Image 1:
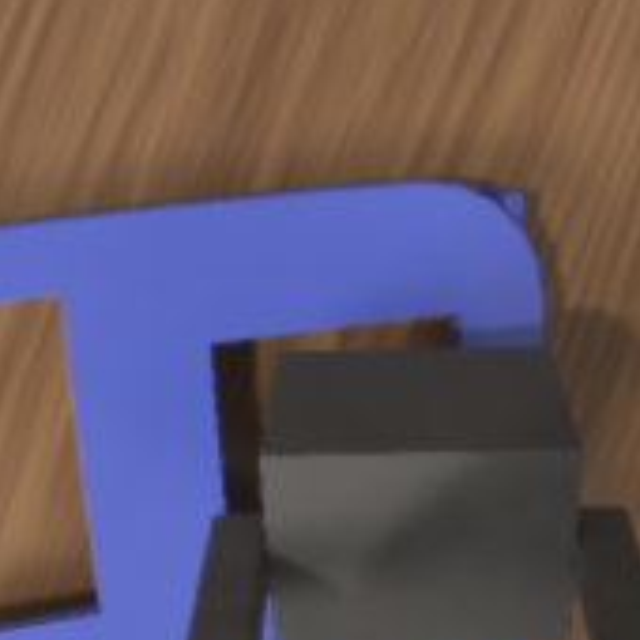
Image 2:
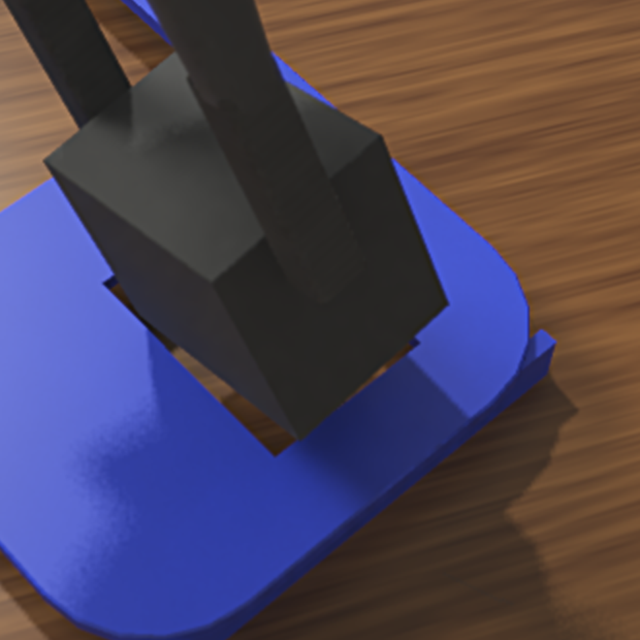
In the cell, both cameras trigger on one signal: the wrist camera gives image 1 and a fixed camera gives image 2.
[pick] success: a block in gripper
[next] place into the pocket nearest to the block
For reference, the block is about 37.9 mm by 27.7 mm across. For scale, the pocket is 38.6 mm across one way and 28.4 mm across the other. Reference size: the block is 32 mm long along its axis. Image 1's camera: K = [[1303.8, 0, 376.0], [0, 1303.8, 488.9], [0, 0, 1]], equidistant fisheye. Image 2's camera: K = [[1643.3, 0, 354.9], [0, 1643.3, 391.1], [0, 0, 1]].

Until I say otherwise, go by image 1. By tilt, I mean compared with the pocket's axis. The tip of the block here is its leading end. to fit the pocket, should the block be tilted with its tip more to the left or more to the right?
left

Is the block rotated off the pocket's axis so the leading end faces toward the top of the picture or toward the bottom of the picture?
up

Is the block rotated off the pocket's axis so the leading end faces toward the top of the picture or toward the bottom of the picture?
up

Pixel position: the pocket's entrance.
x=344, y=419

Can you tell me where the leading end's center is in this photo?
x=414, y=437

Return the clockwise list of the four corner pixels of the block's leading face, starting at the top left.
x=277, y=350, x=549, y=345, x=542, y=518, x=287, y=523

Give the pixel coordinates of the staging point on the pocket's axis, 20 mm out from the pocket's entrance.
x=390, y=458

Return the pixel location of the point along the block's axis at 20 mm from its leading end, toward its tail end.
x=419, y=505

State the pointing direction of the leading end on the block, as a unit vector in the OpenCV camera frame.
[0.00, -0.48, 0.88]

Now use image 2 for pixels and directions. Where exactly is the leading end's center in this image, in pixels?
x=289, y=310

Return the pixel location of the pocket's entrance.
x=260, y=312

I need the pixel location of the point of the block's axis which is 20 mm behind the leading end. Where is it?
x=239, y=214

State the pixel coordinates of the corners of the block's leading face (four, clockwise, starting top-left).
x=139, y=316, x=279, y=195, x=450, y=305, x=300, y=442

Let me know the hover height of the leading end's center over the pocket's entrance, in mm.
10.2

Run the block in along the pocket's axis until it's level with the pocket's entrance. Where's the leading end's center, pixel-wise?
x=288, y=348

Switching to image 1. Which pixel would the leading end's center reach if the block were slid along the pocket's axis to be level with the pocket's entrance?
x=390, y=418

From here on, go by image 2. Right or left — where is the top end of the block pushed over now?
It is pushed over to the left.

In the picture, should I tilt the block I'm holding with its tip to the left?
Yes

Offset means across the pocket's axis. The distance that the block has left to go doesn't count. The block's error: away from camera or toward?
Toward the camera.

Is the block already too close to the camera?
Yes
